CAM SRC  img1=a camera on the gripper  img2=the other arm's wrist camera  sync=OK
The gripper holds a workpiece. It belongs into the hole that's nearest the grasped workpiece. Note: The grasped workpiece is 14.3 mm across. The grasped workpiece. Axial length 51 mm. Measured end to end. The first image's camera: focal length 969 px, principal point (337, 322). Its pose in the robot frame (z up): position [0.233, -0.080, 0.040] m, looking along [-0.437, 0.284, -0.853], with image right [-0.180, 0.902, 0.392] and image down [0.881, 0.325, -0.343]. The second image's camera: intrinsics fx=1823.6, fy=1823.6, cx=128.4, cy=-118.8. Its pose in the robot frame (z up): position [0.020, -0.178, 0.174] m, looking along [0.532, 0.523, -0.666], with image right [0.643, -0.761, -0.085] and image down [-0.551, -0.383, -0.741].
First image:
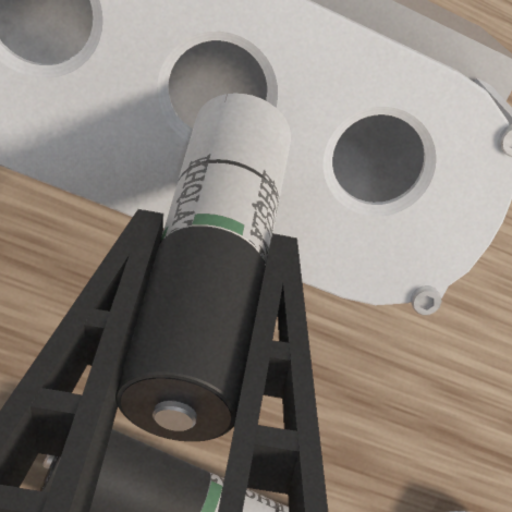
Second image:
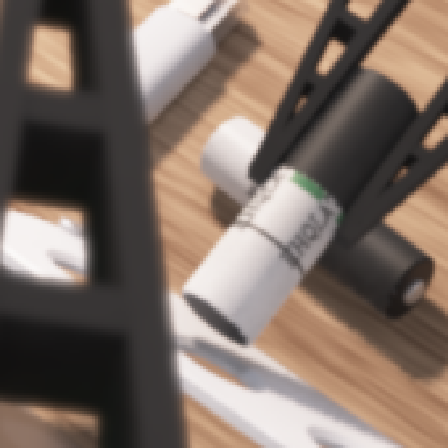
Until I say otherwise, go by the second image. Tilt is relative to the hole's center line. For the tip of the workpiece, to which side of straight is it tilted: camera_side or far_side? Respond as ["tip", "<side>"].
["tip", "camera_side"]
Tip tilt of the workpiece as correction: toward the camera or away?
As correction, the tip should be tilted 24° away from the camera.
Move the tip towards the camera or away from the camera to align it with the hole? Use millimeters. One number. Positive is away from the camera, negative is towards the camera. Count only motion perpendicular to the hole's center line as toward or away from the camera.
-4.4
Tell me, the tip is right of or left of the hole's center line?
left
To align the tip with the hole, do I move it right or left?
right
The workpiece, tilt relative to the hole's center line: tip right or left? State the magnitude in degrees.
10° left
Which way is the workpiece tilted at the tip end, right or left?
Left
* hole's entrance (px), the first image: (218, 92)
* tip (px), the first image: (243, 130)
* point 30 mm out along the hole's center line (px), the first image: (214, 155)
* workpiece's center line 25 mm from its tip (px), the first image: (213, 253)
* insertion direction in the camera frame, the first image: [-0.10, -0.46, 0.88]
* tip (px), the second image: (214, 320)
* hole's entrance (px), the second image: (219, 362)
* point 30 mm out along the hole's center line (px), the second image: (304, 197)
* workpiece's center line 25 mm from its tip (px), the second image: (303, 203)
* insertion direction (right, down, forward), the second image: [-0.46, 0.89, 0.01]
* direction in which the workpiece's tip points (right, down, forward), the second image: [-0.62, 0.70, -0.36]
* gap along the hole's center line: 4.7 mm
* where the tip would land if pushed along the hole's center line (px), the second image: (201, 346)
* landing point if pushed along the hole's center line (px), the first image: (243, 121)
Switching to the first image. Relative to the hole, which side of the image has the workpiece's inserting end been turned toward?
Right
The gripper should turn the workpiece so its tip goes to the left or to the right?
So the tip goes to the left.
